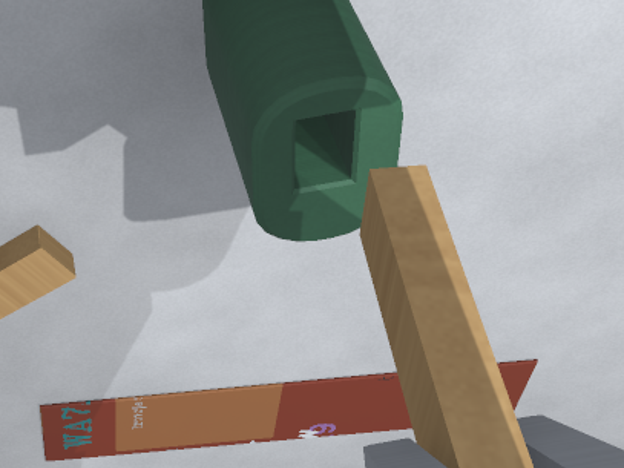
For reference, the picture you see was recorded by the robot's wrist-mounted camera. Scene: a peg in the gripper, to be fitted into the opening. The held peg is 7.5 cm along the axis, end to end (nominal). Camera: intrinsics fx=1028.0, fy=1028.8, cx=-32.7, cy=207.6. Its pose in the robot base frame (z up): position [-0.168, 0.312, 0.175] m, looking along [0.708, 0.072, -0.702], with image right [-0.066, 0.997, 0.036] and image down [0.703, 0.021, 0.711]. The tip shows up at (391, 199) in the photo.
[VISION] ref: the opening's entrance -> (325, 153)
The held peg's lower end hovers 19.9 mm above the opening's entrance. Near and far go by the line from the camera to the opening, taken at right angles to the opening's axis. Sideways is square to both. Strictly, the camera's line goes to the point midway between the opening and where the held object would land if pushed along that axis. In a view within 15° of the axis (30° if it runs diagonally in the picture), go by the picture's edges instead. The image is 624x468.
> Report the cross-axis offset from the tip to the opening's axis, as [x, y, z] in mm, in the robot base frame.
[8.5, -2.0, 0.0]

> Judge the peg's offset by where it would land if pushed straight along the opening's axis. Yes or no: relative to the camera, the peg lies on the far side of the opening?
No

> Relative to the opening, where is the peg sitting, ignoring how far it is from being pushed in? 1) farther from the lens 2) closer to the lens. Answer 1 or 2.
2

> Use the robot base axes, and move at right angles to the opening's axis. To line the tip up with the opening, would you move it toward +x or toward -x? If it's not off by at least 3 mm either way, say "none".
+x

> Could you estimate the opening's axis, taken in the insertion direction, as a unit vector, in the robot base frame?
[0.00, 0.00, -1.00]

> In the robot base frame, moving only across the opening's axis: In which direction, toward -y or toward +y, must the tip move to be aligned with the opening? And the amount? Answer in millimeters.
-y, 2.0 mm

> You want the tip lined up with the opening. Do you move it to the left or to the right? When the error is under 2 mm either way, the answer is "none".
left

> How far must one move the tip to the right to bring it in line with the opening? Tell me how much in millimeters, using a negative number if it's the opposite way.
-6.4

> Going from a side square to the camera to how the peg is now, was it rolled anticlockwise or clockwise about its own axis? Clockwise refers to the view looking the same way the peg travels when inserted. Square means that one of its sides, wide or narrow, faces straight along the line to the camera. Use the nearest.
clockwise

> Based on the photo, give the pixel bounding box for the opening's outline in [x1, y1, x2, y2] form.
[295, 111, 357, 191]

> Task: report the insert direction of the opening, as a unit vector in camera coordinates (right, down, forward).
[-0.04, -0.71, 0.70]

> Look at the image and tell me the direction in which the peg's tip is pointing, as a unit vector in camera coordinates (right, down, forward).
[0.06, -0.73, 0.69]

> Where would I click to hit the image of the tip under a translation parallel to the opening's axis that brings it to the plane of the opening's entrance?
(352, 116)

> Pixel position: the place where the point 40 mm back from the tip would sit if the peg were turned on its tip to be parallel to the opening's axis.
(493, 422)
